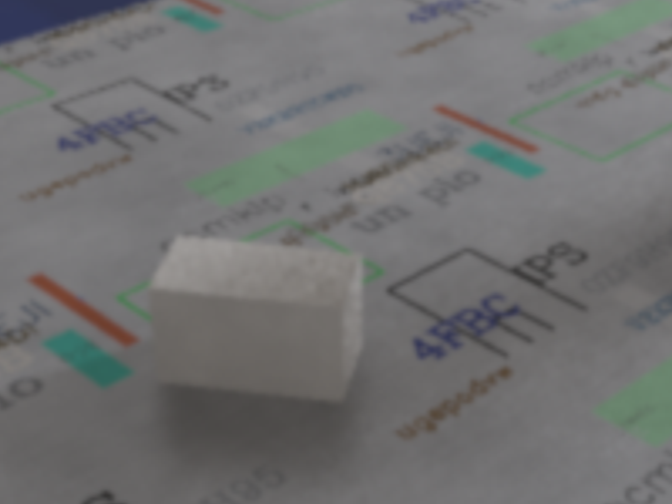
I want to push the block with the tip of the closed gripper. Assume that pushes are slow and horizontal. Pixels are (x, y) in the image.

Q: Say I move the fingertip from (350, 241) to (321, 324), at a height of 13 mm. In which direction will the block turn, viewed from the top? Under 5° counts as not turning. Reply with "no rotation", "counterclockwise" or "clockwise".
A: clockwise
